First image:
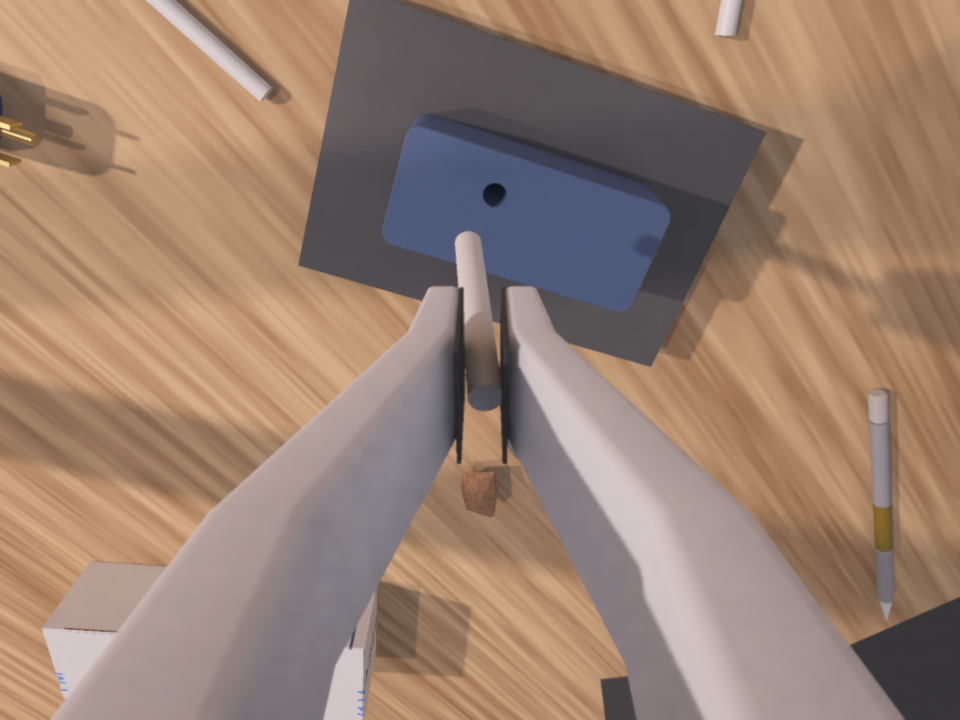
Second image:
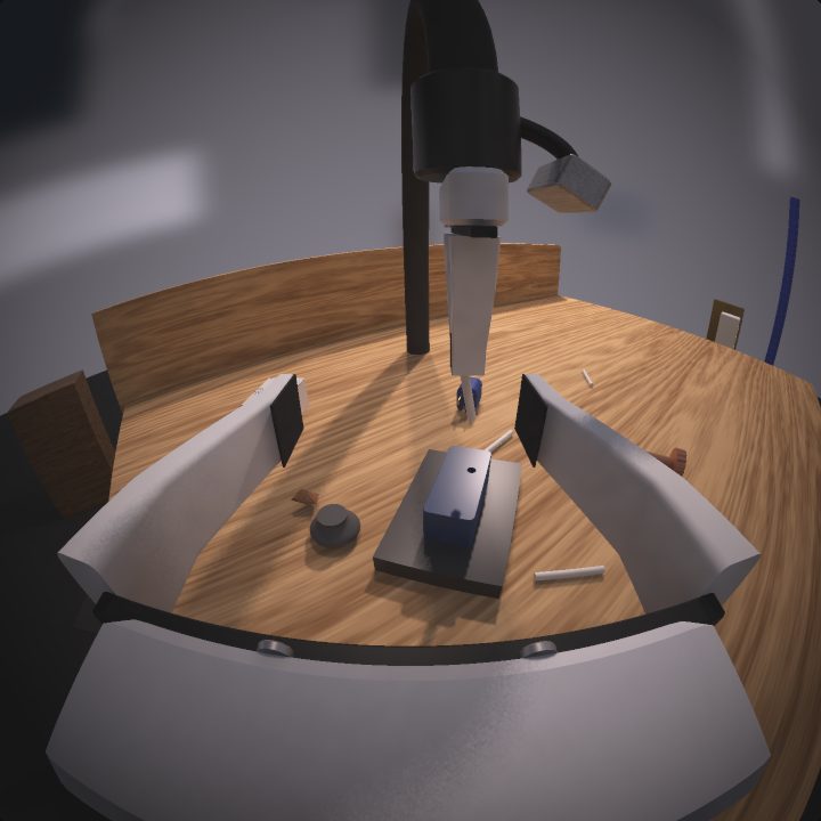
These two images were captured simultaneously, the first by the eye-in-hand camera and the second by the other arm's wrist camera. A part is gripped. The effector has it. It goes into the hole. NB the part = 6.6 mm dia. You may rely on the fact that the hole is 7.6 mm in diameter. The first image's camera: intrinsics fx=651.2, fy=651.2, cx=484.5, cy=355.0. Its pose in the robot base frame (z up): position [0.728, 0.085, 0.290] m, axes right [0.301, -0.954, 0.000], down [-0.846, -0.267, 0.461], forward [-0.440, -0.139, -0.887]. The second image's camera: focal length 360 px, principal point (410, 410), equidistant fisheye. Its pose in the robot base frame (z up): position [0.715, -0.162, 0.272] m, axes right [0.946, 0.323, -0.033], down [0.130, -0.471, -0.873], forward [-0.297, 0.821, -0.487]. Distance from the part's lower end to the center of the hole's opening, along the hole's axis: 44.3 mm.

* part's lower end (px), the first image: (468, 243)
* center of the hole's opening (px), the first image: (494, 195)
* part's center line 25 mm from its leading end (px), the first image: (474, 298)
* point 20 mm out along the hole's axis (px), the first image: (495, 212)
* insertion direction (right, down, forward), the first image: [0.00, -0.46, 0.89]
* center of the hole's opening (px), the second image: (471, 470)
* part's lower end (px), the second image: (472, 419)
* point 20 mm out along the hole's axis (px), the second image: (473, 450)
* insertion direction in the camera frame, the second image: [0.03, 0.87, 0.49]
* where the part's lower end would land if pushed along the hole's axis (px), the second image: (468, 464)
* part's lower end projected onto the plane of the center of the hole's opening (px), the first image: (471, 199)

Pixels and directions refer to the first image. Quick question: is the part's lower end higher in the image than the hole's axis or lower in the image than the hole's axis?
lower

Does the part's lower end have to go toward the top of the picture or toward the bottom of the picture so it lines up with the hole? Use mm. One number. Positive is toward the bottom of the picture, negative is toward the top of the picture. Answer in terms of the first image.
-1.4

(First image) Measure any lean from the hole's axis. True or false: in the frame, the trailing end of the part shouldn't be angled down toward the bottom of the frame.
True

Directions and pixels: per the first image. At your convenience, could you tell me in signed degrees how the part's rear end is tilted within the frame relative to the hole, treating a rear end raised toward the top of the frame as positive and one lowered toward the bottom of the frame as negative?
-11°

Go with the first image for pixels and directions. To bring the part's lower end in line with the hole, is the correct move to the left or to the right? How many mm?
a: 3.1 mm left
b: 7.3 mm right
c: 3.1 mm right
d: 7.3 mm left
b

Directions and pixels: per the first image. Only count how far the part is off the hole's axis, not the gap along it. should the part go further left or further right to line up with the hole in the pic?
further right
